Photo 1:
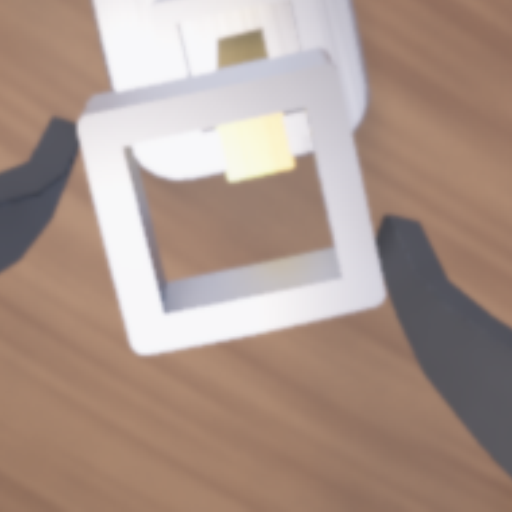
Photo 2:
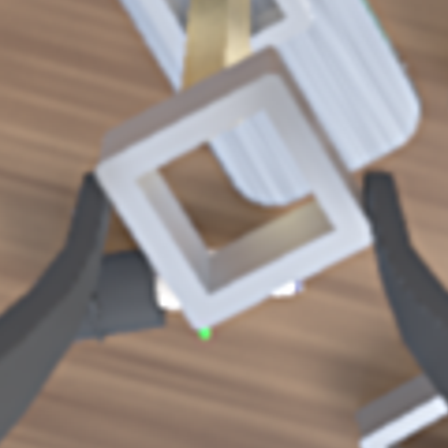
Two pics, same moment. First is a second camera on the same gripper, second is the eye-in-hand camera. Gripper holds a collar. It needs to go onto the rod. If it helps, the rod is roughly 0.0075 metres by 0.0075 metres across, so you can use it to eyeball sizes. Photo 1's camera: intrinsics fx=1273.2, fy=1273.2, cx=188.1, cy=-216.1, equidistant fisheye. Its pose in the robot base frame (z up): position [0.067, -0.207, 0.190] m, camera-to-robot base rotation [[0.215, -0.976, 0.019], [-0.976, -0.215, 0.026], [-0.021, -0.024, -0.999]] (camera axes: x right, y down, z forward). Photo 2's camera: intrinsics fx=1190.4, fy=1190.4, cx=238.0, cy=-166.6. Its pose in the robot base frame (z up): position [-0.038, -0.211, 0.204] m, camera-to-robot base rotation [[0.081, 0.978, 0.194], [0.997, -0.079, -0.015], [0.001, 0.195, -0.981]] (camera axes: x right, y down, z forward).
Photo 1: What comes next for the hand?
It's lined up and straight, so slide it straight on.
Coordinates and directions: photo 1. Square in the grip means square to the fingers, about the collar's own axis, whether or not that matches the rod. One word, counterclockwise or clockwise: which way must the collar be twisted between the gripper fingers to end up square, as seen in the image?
clockwise
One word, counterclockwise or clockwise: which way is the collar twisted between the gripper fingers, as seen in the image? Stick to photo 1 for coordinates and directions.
counterclockwise
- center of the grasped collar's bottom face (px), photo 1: (232, 187)
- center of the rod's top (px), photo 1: (254, 143)
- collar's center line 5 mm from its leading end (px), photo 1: (233, 201)
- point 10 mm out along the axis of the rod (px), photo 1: (257, 166)
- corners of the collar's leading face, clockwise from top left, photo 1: (85, 96), (327, 44), (375, 270), (140, 319)
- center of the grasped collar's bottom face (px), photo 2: (235, 167)
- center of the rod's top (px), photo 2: (216, 106)
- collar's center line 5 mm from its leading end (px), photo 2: (235, 187)
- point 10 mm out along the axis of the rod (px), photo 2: (214, 138)
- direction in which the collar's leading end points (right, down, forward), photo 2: [0.00, -0.20, 0.98]
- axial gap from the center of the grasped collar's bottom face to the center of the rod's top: 18.9 mm
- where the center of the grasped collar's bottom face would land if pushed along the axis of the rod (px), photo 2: (235, 103)
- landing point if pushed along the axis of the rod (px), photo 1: (230, 139)
